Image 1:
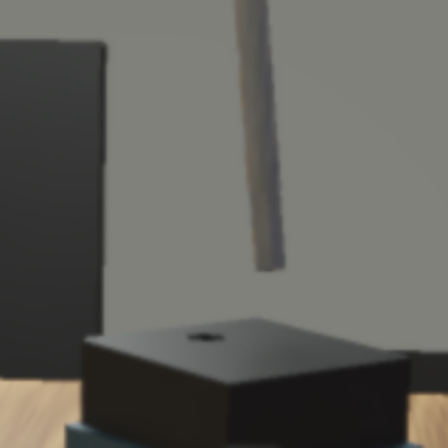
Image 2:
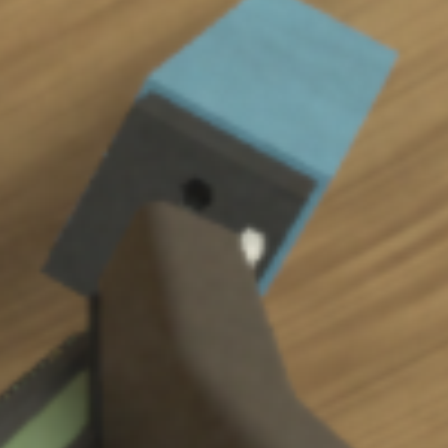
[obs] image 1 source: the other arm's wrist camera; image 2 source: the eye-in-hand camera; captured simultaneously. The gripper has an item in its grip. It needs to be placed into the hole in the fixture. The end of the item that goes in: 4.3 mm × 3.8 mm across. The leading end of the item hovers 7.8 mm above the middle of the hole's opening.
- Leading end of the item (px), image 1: (270, 270)
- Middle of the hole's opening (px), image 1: (206, 337)
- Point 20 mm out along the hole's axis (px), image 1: (209, 180)
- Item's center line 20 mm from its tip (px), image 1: (258, 115)
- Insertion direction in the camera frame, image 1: [-0.02, 0.98, 0.22]
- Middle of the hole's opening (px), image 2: (195, 195)
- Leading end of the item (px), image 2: (249, 243)
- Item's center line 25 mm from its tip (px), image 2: (225, 272)
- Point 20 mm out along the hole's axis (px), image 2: (164, 231)
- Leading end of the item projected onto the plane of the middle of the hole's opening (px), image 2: (258, 229)
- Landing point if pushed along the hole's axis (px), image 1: (268, 329)

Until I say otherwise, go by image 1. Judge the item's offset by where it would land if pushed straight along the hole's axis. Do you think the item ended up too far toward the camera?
No

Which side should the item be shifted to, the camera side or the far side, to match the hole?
The camera side, 6.6 mm.

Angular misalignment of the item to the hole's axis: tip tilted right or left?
Right

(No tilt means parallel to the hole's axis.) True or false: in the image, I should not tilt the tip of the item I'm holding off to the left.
False

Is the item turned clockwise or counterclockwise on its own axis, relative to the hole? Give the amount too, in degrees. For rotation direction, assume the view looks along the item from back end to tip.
Hard to tell from this view: somewhere between 31° clockwise and 6° counterclockwise. I'd look again from closer, or from another side.

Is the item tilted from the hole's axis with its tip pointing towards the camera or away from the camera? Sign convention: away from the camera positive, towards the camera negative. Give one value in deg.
-6

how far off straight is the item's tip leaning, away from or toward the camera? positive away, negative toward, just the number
-6°
